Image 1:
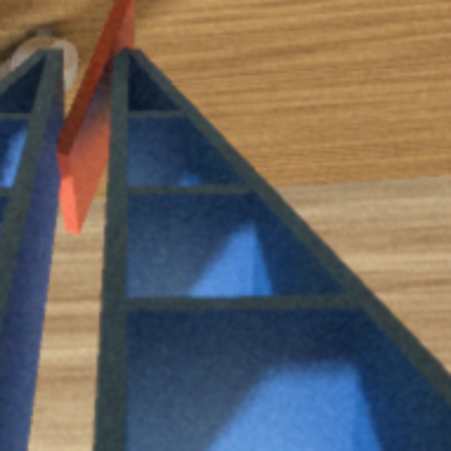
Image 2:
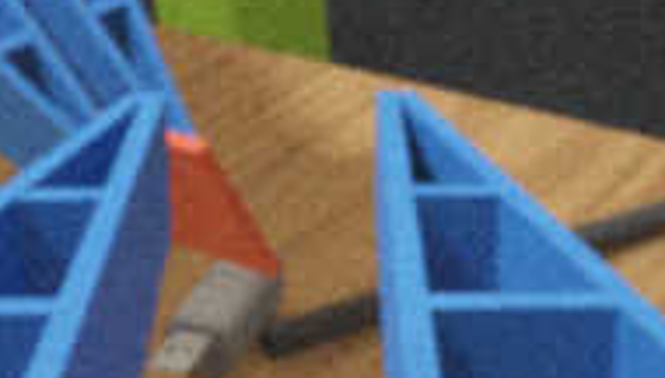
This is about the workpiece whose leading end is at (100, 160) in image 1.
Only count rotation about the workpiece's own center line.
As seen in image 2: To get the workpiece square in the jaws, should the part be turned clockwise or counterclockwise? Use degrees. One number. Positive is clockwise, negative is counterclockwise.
20
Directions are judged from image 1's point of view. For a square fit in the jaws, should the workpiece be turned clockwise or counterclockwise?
counterclockwise
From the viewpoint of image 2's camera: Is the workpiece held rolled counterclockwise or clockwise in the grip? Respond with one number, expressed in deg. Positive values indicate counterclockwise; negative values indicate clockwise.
20
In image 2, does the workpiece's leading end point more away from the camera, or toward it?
toward
